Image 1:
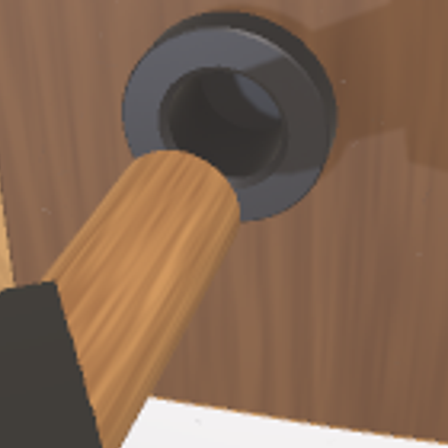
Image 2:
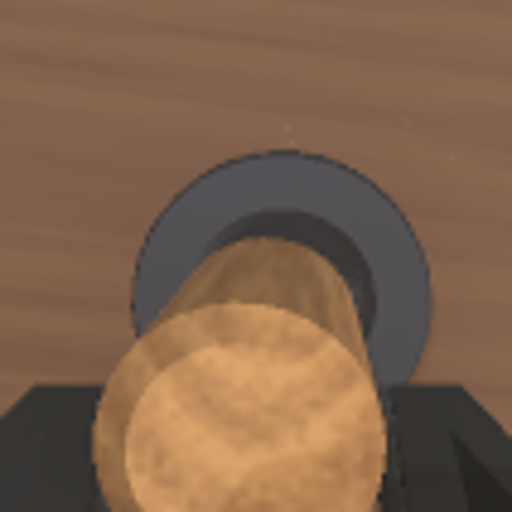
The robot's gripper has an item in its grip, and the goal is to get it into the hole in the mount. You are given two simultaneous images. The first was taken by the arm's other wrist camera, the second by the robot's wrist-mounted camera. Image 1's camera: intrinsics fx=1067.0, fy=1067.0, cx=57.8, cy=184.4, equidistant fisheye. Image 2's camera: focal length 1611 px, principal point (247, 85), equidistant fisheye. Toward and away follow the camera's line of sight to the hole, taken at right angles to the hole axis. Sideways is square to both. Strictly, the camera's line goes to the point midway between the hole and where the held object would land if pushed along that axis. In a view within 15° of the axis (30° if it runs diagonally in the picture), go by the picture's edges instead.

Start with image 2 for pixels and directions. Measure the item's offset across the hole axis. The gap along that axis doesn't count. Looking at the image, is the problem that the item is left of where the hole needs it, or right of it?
It's left of it.
